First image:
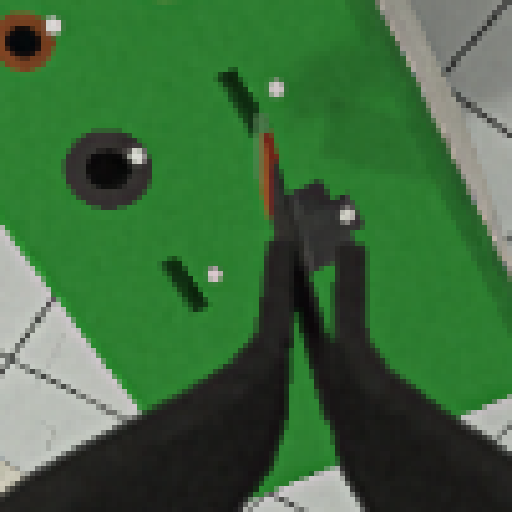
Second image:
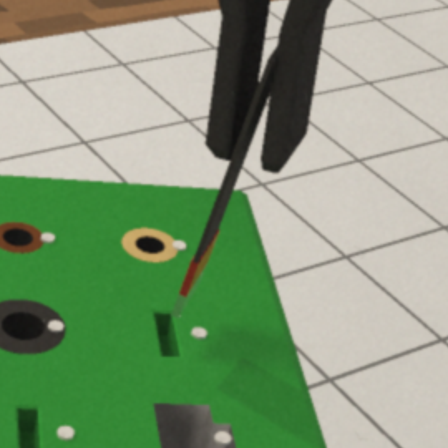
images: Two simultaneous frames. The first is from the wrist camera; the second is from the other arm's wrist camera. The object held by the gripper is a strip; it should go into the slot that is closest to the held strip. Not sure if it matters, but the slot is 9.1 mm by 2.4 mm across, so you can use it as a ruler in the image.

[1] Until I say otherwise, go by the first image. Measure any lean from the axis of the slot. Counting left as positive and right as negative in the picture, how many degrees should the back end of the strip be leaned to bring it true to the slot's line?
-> 8°
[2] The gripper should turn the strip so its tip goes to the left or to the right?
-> So the tip goes to the right.
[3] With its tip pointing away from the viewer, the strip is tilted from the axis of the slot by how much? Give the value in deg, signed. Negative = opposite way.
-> -6
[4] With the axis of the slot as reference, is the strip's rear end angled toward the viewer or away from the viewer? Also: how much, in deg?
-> 6° away
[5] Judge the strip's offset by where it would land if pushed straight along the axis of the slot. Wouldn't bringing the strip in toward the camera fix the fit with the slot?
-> Yes
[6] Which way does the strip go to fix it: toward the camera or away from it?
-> Toward the camera, 1.5 mm.
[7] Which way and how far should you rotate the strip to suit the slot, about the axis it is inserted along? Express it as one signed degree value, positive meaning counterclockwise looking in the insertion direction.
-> +28°
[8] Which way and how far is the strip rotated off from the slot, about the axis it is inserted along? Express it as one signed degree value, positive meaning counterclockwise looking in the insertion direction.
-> -28°
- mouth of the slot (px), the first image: (244, 102)
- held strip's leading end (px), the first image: (260, 141)
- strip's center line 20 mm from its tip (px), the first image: (289, 245)
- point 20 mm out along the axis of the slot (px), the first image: (244, 182)
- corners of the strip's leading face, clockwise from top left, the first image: (256, 113), (265, 113), (263, 168), (254, 169)
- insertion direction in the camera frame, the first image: [-0.05, -0.65, 0.76]
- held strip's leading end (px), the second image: (185, 299)
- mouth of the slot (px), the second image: (167, 332)
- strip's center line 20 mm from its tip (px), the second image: (227, 186)
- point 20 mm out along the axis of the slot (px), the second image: (191, 209)
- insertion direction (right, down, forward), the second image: [-0.15, 0.87, 0.46]
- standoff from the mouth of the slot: 7.4 mm
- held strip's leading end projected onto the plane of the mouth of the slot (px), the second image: (176, 343)
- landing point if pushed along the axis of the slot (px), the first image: (259, 113)
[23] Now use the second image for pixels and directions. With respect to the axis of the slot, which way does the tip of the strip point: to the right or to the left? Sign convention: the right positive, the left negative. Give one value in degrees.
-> -7
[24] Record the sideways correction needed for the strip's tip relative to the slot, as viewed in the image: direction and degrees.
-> Right, 7°
